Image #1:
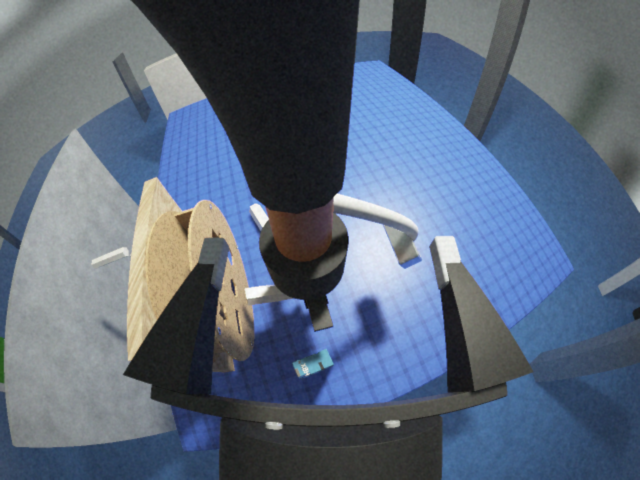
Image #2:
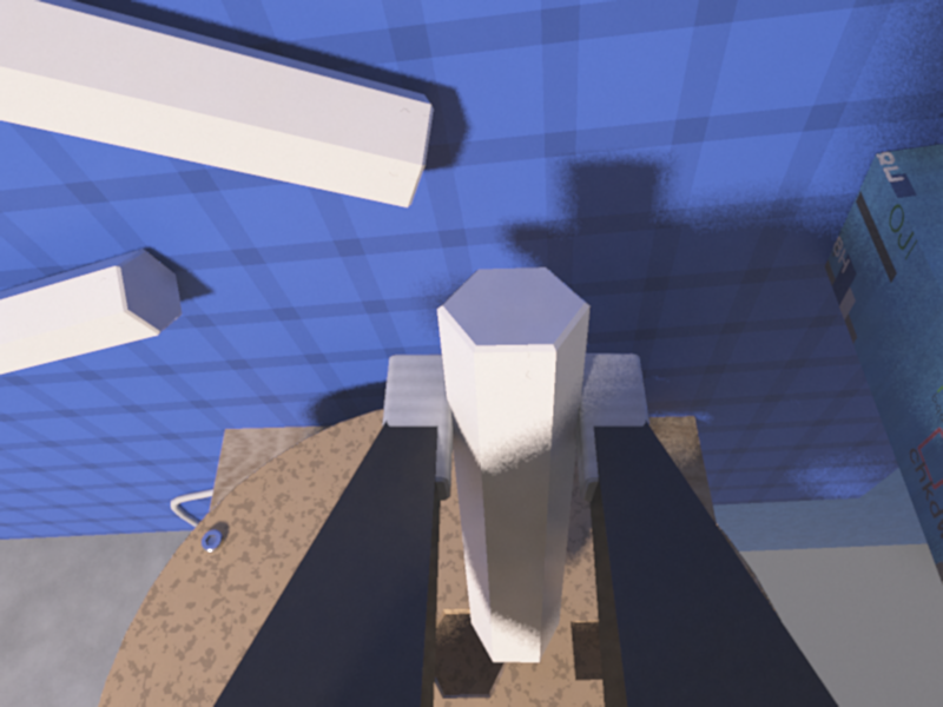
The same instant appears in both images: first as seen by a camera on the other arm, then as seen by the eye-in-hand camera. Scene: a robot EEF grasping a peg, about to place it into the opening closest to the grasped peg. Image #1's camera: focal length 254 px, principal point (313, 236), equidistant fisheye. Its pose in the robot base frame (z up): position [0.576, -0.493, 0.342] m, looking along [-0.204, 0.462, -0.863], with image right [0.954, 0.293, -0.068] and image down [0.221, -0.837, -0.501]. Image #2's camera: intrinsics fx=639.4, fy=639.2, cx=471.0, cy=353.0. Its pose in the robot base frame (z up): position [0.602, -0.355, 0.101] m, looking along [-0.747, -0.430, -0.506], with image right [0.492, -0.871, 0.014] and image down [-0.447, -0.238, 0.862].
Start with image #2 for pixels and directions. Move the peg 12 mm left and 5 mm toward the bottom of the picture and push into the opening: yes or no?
No. Swing the peg's tail end 17 deg toward the bottom of the picture, pivoting on its leading end. Then make that move, and push it straight in.

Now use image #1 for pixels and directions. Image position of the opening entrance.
(234, 287)

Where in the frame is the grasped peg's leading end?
(246, 297)

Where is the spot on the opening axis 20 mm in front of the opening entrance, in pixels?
(250, 283)

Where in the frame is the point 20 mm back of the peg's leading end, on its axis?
(263, 294)

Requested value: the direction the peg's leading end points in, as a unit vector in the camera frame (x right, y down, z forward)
[-0.94, 0.10, -0.32]

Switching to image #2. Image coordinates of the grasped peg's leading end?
(515, 624)

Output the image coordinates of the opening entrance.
(466, 652)

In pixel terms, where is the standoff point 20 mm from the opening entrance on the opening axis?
(462, 643)

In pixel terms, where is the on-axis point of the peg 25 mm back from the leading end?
(515, 571)

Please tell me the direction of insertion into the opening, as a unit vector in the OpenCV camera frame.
[0.04, 0.51, 0.86]

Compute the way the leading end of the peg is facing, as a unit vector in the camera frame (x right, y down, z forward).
[0.05, 0.74, 0.68]

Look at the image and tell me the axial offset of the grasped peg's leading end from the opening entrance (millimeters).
11 mm

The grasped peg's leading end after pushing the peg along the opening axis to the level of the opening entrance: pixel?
(514, 630)

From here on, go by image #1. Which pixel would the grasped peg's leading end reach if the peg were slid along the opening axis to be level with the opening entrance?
(236, 299)

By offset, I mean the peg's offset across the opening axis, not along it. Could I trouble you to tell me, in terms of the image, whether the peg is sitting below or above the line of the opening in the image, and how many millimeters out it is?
Below, 13 mm

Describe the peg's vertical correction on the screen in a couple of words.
Move it up
